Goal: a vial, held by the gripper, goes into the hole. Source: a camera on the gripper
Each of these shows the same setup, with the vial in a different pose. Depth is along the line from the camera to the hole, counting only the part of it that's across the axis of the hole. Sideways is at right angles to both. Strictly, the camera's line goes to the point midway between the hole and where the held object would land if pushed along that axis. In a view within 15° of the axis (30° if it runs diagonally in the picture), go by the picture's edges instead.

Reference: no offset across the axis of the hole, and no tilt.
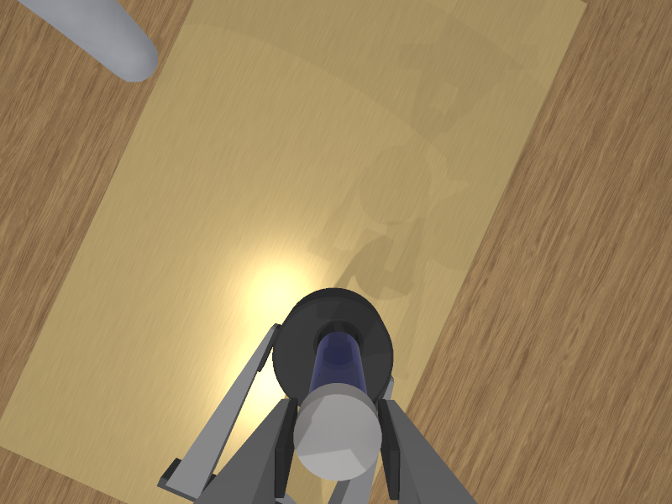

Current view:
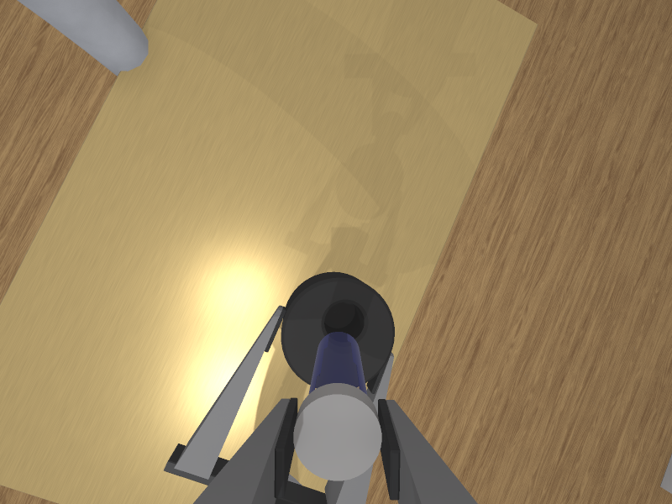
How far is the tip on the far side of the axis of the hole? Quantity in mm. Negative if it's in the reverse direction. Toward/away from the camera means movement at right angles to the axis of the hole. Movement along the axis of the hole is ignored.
5.6

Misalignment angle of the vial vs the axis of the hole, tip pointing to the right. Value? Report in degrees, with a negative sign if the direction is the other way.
6.9
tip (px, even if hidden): (338, 351)
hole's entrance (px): (345, 323)
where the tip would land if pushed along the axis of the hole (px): (333, 339)
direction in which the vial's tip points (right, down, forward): [0.01, -0.04, 1.00]

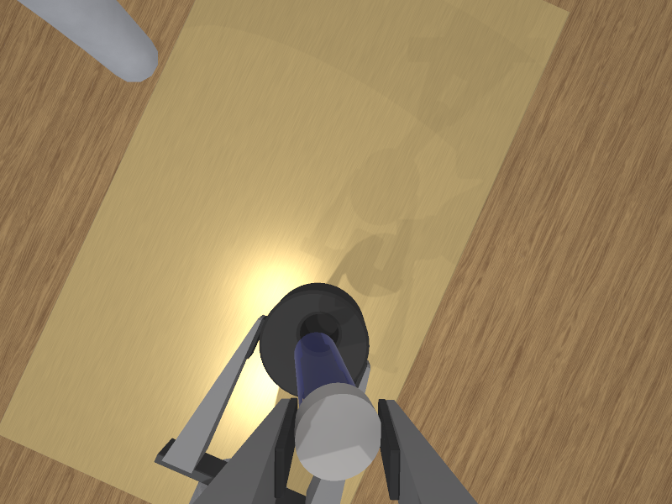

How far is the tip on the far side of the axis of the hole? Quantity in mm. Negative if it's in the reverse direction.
0.9

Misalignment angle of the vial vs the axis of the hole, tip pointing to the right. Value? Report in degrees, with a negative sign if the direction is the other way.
-9.4
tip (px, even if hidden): (315, 352)
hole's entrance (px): (319, 334)
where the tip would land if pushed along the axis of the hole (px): (319, 335)
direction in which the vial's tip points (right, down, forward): [-0.16, -0.03, 0.99]

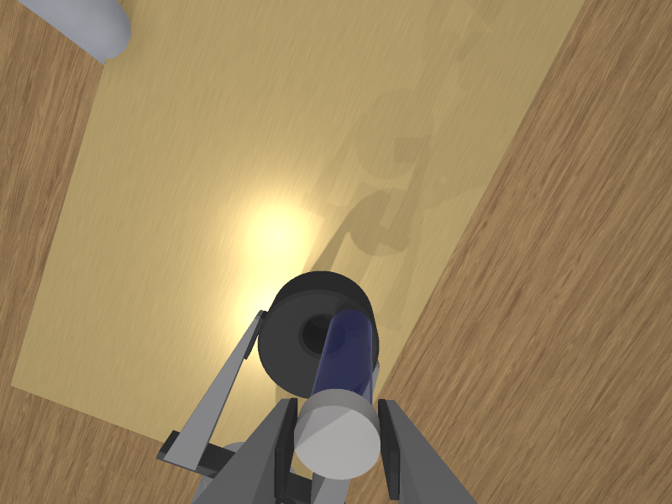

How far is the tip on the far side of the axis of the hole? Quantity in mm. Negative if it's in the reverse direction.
-9.6

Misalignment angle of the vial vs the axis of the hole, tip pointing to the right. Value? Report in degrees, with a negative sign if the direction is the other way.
5.0
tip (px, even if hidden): (350, 328)
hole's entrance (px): (323, 336)
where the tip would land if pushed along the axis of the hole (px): (350, 321)
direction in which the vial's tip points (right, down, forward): [0.10, -0.23, 0.97]

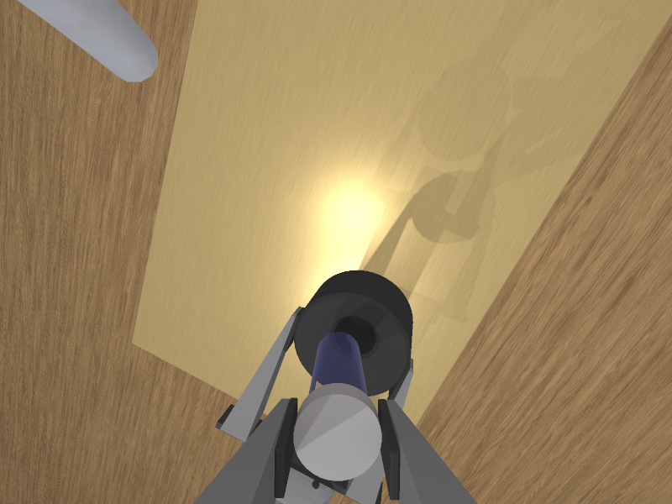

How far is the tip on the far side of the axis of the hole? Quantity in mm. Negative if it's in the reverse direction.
1.8

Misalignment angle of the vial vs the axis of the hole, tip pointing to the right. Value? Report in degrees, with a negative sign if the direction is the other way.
-7.7
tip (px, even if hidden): (338, 351)
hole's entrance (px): (354, 338)
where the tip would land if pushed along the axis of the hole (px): (344, 337)
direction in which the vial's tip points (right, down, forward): [0.01, -0.04, 1.00]

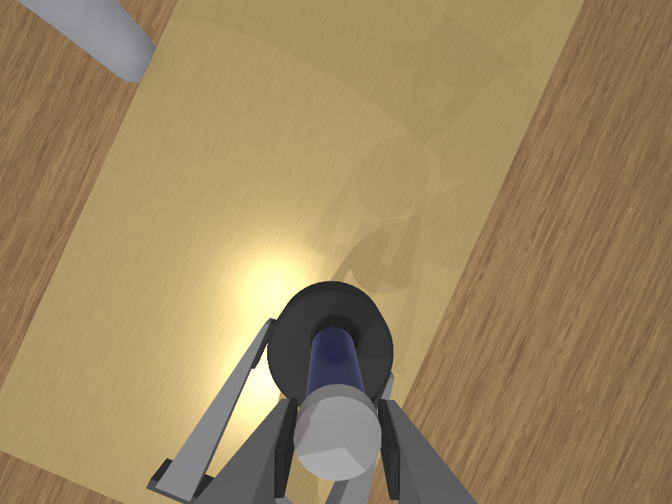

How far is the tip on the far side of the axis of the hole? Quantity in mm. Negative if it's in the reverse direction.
2.3

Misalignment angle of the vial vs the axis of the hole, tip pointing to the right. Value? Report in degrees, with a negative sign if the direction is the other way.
-1.5
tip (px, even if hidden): (332, 347)
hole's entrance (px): (336, 340)
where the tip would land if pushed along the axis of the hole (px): (332, 345)
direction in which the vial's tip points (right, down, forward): [-0.03, -0.08, 1.00]

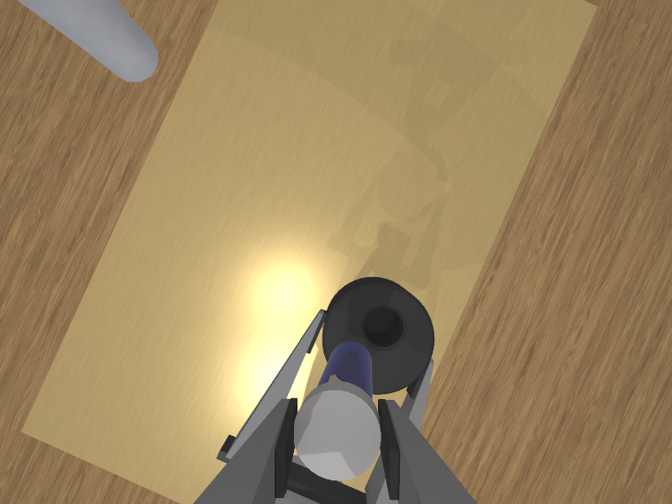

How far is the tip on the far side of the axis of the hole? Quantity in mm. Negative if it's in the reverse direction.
4.8

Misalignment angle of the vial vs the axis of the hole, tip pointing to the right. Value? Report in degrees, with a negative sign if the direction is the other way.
3.8
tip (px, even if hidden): (350, 362)
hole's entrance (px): (384, 328)
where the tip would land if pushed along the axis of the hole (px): (349, 345)
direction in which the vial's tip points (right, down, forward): [0.10, 0.05, 0.99]

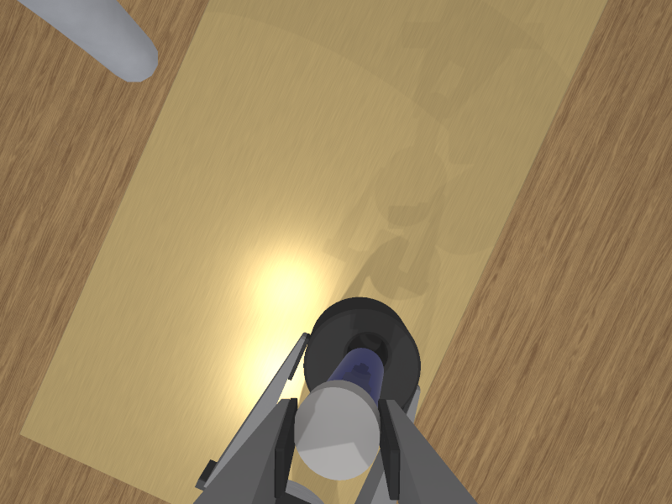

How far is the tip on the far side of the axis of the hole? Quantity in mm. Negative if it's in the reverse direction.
-0.7

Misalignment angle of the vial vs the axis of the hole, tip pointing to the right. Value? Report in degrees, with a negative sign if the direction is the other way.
7.7
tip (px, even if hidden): (362, 369)
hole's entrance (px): (367, 355)
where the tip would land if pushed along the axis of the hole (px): (360, 355)
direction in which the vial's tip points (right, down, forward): [0.18, 0.10, 0.98]
